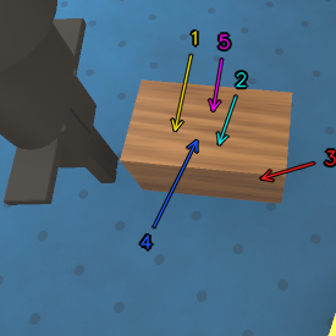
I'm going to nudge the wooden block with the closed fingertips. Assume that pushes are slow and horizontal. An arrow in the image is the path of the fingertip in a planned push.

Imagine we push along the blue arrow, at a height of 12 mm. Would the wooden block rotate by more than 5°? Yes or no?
Yes
